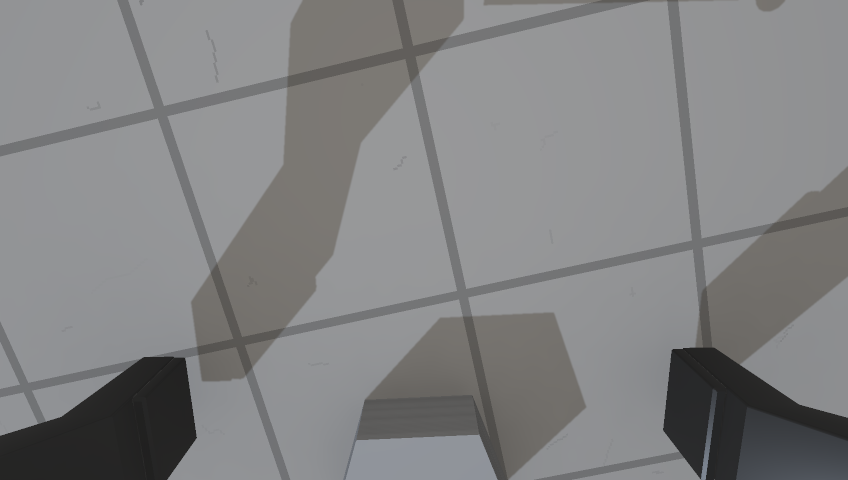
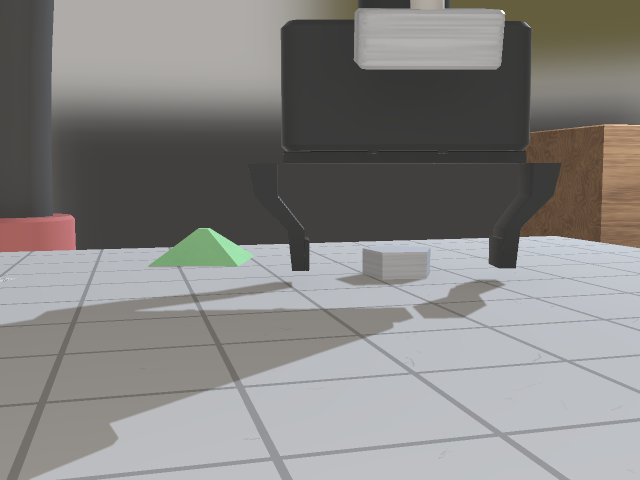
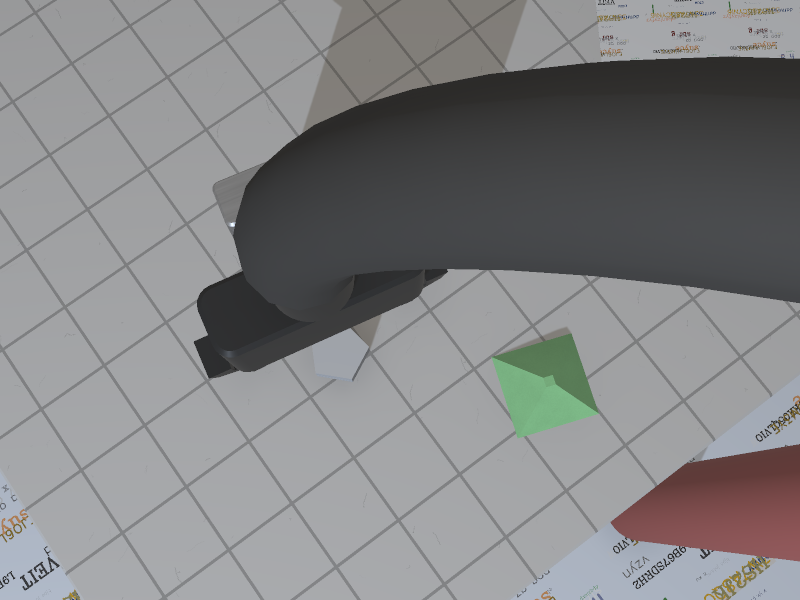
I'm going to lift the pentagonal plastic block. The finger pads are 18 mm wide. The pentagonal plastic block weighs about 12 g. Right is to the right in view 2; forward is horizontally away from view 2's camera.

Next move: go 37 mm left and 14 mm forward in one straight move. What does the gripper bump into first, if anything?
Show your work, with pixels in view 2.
Path of the gripper's tip: [401, 267] to [329, 264]
Height above the table: 7 mm to 7 mm
After 32 mm, a finger hits the pentagonal plastic block at [429, 248].
Answer: The pentagonal plastic block
